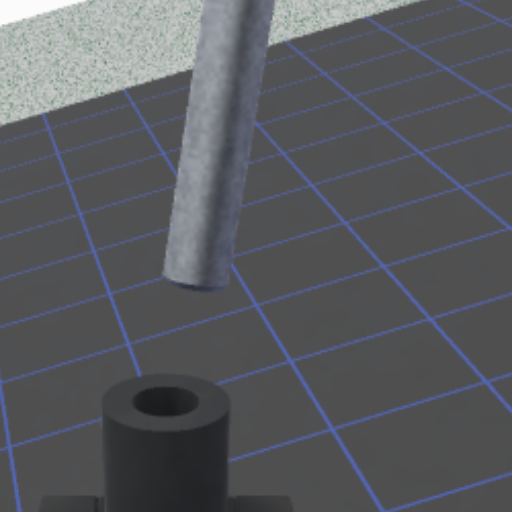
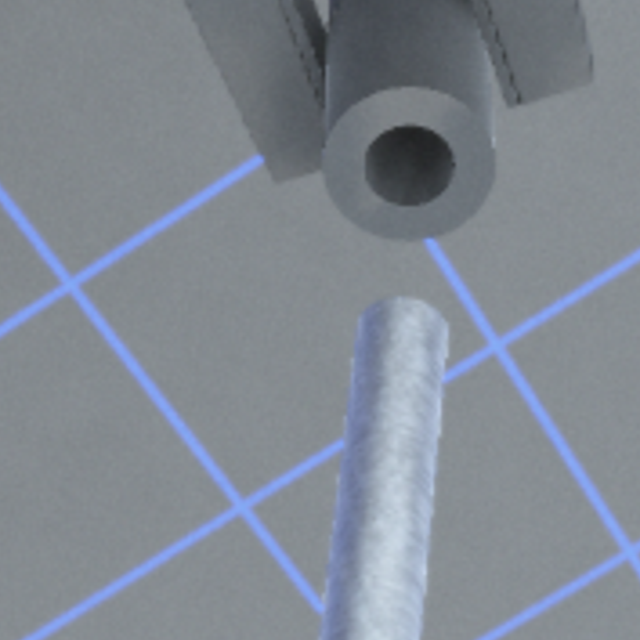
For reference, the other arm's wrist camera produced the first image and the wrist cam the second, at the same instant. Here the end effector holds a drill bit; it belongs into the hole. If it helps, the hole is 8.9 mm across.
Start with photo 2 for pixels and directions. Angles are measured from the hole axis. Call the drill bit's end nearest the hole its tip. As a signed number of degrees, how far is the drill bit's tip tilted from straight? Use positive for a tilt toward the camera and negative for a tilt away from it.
+12°
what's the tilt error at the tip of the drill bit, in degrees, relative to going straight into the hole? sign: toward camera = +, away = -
+12°
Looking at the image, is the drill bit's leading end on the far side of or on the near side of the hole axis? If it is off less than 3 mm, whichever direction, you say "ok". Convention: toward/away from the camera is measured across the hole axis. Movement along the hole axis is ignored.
far side
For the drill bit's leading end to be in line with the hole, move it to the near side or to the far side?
near side
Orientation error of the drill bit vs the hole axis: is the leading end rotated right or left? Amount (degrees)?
right, 5 deg
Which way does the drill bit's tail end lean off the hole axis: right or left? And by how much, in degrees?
left, 5 deg
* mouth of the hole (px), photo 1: x=165, y=401
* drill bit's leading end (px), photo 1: x=194, y=285
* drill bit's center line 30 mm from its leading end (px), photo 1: x=231, y=47
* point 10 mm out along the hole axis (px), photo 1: x=165, y=330
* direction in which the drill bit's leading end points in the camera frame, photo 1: [-0.15, 0.93, 0.33]
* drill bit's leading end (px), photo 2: x=403, y=323
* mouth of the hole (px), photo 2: x=409, y=166
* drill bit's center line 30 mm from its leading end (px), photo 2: x=376, y=570
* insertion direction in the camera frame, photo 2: [0.02, -0.67, 0.74]
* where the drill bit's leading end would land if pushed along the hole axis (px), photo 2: x=402, y=252
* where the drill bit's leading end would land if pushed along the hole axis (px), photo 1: x=193, y=372
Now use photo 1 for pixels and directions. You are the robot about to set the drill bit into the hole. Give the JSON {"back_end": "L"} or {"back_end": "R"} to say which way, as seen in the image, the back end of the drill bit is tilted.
{"back_end": "R"}
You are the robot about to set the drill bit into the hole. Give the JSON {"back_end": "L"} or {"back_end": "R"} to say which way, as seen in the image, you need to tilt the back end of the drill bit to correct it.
{"back_end": "L"}
